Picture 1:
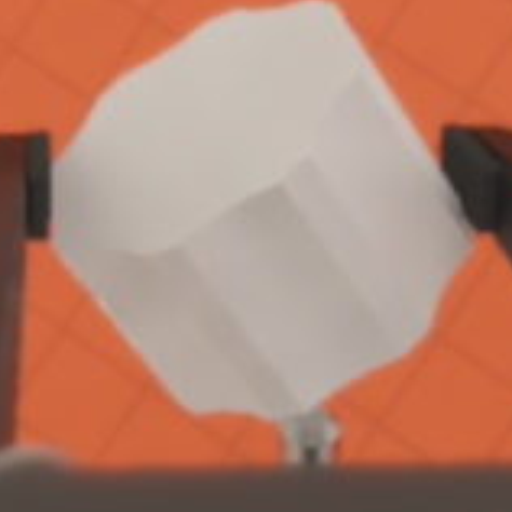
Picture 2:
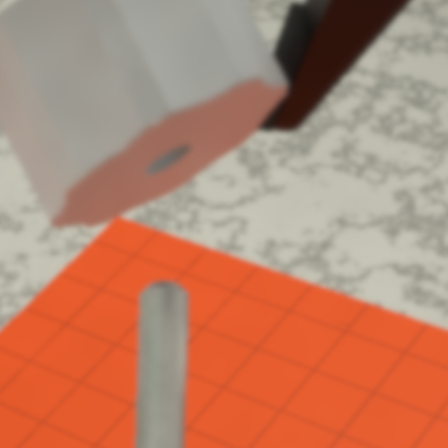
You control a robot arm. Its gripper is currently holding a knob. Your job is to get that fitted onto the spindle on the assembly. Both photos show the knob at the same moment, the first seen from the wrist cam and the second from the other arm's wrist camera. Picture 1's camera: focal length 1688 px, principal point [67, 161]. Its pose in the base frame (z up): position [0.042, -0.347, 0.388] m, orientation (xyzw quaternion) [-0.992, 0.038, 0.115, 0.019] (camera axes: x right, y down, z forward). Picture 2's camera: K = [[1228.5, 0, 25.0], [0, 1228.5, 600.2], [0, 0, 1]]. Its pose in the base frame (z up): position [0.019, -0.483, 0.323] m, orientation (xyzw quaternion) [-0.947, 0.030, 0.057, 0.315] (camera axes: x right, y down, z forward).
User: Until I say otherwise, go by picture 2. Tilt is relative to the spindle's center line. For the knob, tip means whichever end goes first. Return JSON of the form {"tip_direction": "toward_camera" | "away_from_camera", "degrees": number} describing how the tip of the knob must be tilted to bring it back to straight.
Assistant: {"tip_direction": "toward_camera", "degrees": 6}

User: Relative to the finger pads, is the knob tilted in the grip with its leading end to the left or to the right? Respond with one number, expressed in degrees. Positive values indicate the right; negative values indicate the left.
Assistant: 32

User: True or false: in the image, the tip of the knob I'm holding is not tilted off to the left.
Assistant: True
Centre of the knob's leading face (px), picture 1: [311, 287]
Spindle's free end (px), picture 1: [310, 415]
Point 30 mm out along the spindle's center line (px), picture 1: [313, 147]
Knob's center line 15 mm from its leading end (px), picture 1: [227, 170]
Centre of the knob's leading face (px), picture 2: [168, 159]
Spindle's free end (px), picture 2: [164, 285]
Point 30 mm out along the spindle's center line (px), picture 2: [171, 38]
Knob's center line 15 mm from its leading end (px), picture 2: [110, 48]
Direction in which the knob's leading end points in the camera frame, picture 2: [0.46, 0.89, 0.00]
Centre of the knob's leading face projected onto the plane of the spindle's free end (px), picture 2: [164, 285]
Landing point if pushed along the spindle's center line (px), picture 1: [310, 415]

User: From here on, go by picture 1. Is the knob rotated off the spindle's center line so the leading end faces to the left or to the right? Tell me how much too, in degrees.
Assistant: 29° right

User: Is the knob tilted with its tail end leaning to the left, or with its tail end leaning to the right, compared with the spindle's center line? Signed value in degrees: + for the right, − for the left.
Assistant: -29
